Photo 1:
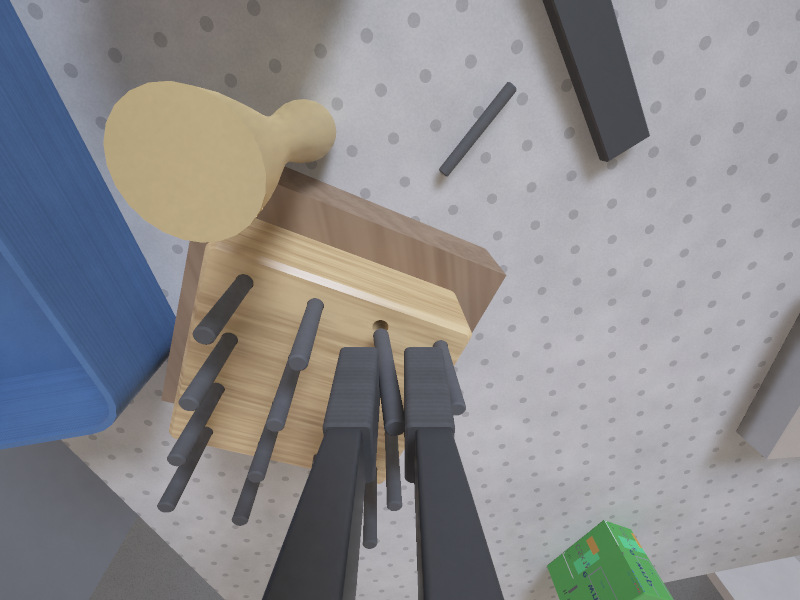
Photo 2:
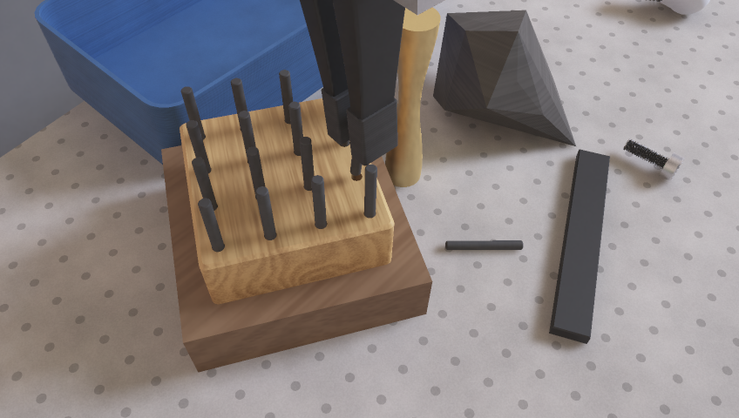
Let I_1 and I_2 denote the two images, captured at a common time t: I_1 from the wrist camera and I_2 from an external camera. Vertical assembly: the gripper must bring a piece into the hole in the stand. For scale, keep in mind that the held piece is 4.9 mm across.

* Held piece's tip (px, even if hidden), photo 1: (380,334)
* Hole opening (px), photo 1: (380,326)
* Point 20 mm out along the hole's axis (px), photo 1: (381,365)
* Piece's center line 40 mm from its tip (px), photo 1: (395,427)
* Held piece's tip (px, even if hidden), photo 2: (355,172)
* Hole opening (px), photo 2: (356,176)
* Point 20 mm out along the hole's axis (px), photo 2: (356,145)
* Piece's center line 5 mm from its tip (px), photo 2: (356,164)
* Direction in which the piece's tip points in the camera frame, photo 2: [-0.10, 0.59, 0.80]
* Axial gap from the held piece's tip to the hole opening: 0.0035 m
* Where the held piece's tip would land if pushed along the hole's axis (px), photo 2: (355,177)
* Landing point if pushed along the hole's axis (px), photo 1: (380,328)
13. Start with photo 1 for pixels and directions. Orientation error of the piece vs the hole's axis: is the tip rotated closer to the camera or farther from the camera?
Farther
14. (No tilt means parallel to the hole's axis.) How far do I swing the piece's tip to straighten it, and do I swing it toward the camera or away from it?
3°, toward the camera
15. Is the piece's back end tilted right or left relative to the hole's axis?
Right
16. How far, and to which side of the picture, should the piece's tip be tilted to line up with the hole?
4° to the right
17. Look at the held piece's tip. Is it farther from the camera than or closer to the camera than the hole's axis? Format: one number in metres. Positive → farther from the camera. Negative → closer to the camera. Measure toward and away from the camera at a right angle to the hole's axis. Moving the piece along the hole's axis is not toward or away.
0.0007
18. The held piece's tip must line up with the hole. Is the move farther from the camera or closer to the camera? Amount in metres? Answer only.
Closer, 0.0007 m
